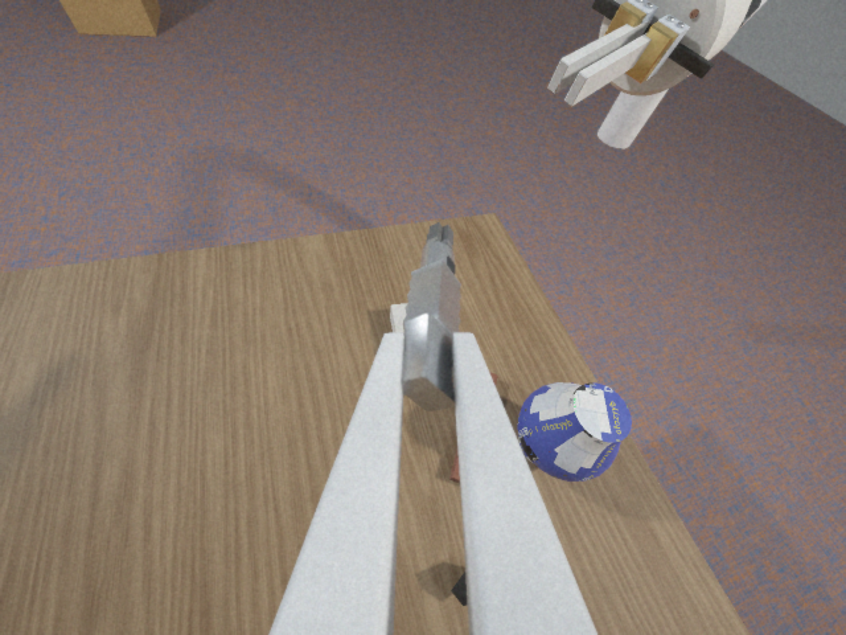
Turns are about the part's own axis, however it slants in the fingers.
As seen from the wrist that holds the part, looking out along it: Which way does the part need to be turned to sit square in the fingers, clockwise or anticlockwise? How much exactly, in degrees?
31.7° clockwise
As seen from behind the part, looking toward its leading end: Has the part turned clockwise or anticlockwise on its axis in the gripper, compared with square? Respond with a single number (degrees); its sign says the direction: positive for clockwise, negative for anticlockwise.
-31.7
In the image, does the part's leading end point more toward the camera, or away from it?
away
